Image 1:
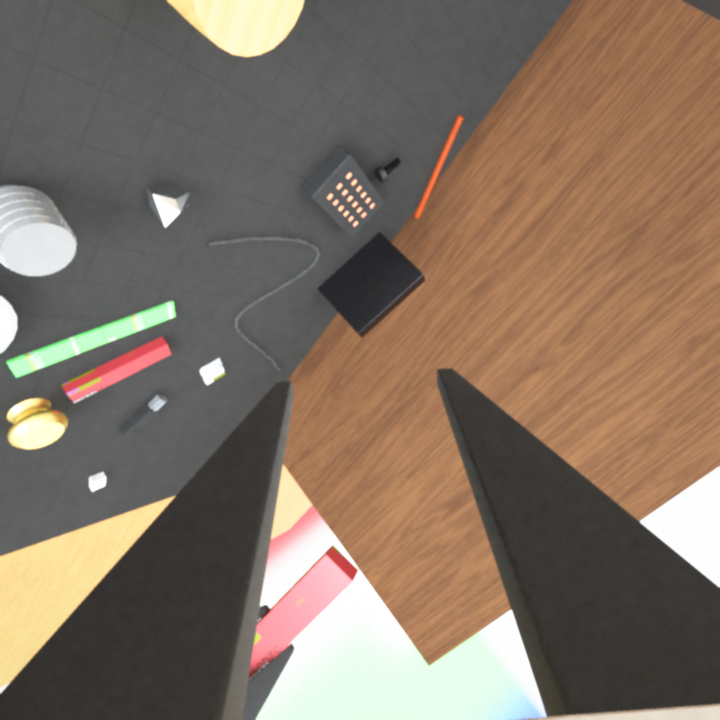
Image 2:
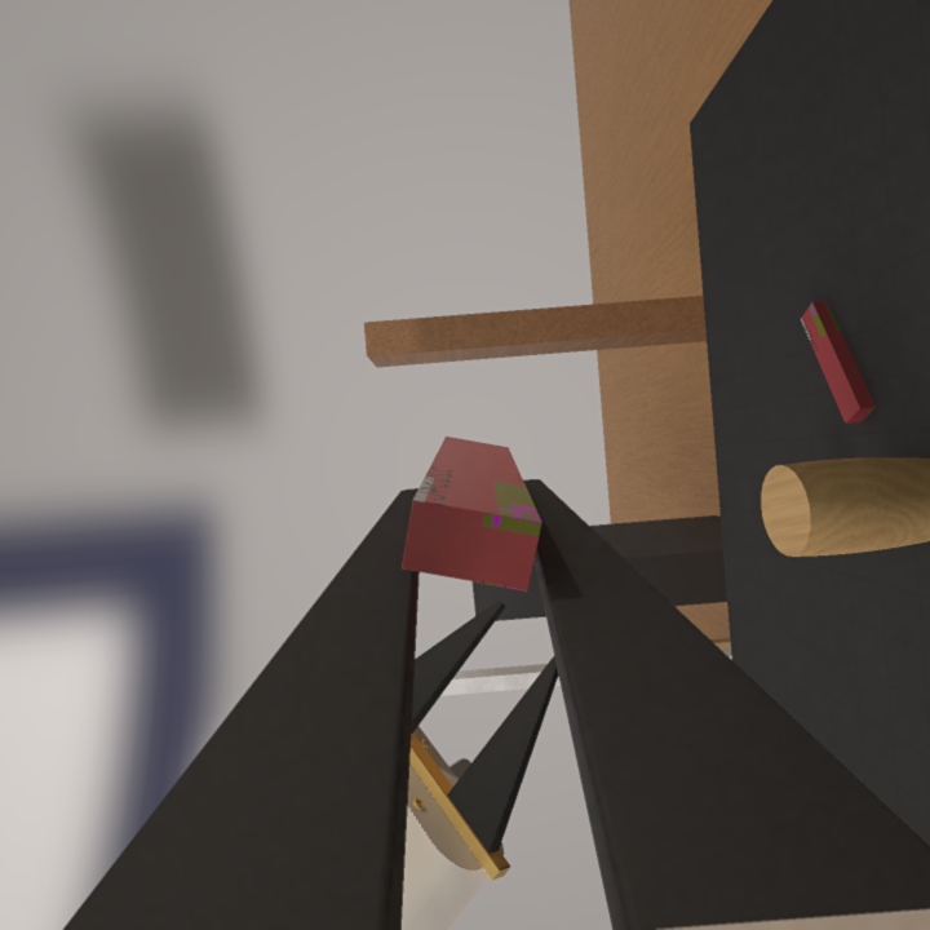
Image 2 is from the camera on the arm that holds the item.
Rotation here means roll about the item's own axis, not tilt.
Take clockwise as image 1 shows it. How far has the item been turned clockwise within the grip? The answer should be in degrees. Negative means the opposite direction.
-15

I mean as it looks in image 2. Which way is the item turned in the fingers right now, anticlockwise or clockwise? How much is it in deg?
clockwise, 15°

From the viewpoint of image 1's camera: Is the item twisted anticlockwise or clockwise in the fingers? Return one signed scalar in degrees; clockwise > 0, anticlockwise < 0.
-15

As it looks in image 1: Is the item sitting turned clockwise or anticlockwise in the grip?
anticlockwise
